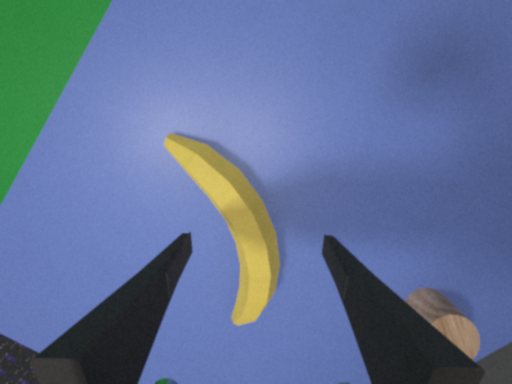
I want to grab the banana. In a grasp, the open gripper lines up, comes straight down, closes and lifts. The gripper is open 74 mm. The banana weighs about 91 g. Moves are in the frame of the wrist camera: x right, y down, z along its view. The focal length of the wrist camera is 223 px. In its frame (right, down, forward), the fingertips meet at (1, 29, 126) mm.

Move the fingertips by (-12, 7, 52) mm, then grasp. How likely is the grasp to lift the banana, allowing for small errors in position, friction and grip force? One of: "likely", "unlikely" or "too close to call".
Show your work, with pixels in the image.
Open fingertips: (195, 235) and (288, 237)
Their height above the table: 8 mm
Way in: clear.
The fingers overlap it by 20 mm from their tips.
Width at the pads: 34 mm
Once gripped, the pads press on it about 5° from head-on.
Weight: about 91 g
Center of mass: (243, 240), 10 mm horizontally from the middle of where it's gripped
The pads can hold that.
Answer: likely

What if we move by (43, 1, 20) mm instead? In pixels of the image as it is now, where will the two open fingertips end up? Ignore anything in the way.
(266, 235) and (379, 237)

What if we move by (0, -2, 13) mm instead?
(197, 233) and (316, 235)

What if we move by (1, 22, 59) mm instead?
(213, 252) and (302, 253)
